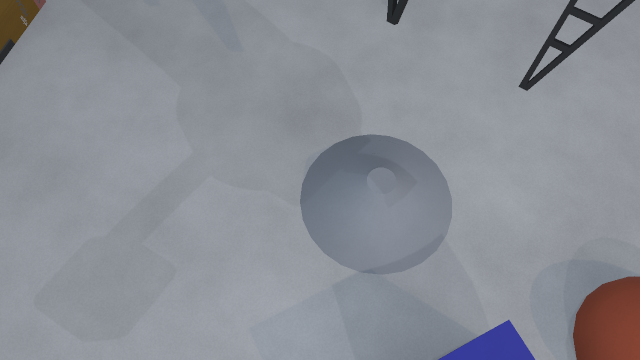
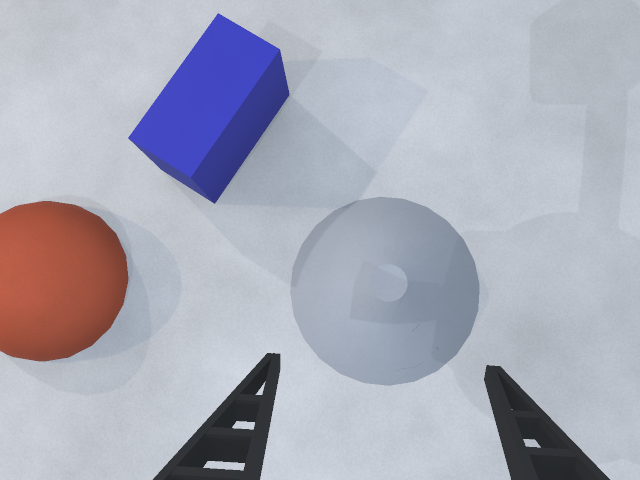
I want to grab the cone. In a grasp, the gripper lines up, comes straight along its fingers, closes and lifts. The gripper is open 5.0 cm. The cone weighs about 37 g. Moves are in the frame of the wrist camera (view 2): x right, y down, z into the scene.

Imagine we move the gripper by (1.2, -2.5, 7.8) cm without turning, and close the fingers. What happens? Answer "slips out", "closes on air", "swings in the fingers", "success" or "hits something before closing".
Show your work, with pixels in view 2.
Open fingertips: (325, 251) and (457, 258)
Their height above the table: 1.5 cm
Way in: clear.
The fingers overlap it by 1.1 cm from their tips.
They meet a corner or a slope.
That's too steep for friction to hold.
Answer: slips out

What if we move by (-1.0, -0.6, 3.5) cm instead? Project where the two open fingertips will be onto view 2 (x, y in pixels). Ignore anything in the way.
(256, 317) and (419, 326)

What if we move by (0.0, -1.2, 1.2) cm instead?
(283, 306) and (471, 315)

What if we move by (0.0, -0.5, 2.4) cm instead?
(286, 327) and (460, 336)

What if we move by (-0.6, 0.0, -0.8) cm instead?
(253, 368) and (470, 380)
